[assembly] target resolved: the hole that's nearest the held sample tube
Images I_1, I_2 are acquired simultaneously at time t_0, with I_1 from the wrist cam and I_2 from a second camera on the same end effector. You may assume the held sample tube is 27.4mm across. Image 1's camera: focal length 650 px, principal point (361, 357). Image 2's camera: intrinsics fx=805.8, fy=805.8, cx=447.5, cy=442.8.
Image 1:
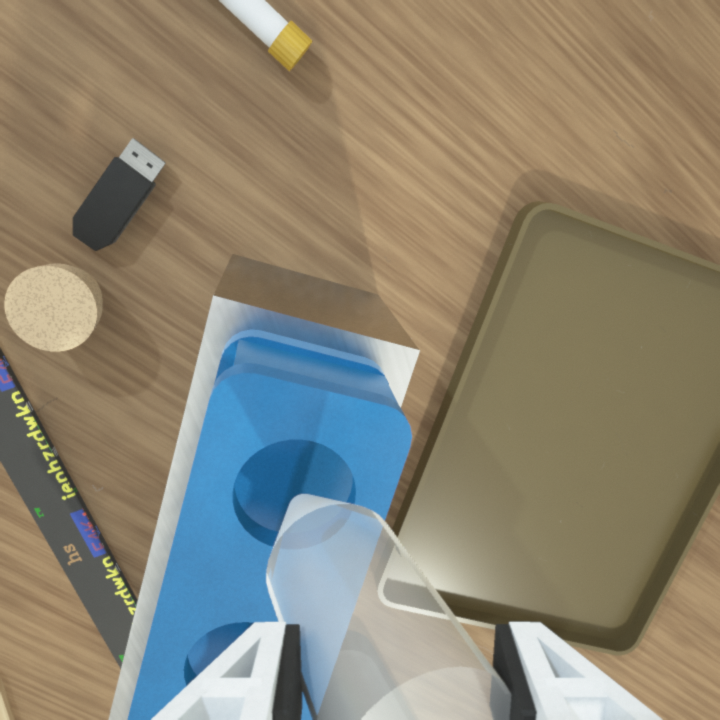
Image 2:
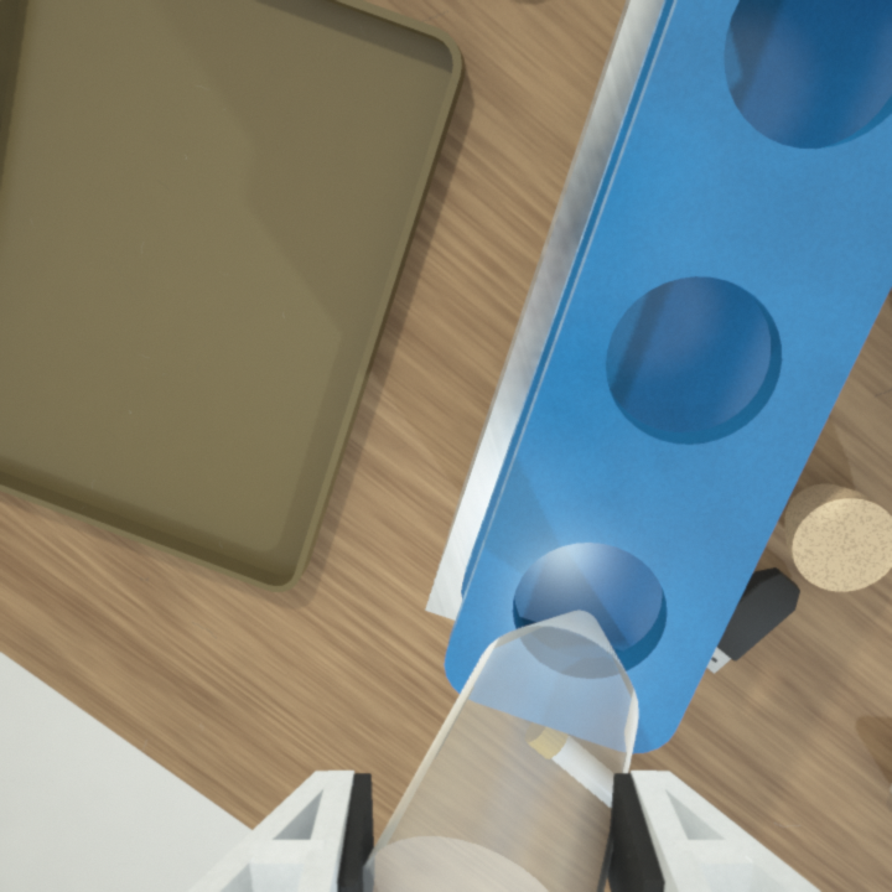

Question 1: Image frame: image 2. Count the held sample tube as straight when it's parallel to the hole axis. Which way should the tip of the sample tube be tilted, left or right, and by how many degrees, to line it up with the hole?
Left, 12 degrees
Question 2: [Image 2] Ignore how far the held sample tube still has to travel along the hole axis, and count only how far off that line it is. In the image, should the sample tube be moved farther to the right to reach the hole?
Yes
